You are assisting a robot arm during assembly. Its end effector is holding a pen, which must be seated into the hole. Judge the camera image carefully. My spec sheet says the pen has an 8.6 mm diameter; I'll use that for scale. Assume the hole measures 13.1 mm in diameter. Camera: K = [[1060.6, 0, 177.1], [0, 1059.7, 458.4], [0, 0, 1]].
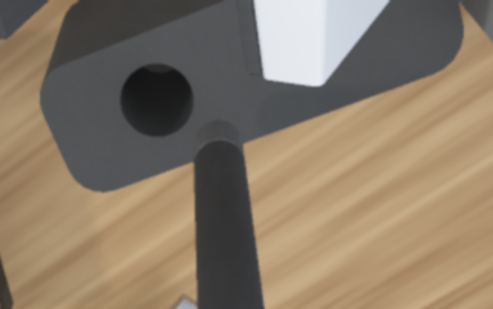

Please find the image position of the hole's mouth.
(156, 101)

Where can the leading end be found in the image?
(217, 142)

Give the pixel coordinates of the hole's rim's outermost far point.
(158, 137)

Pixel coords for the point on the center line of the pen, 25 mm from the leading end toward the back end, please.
(222, 201)

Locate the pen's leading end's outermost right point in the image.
(236, 142)

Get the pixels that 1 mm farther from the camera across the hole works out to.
5.6

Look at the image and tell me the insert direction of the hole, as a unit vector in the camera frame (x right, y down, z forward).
[0.00, -0.60, 0.80]

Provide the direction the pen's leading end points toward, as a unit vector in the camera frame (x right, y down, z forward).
[0.00, -0.60, 0.80]

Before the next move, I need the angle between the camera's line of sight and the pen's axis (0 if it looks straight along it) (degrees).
20

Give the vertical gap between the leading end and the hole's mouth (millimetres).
9.9

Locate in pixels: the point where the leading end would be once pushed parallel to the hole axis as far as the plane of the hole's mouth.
(216, 122)

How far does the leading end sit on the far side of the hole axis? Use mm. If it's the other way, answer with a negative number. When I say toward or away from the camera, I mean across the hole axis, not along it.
4.2
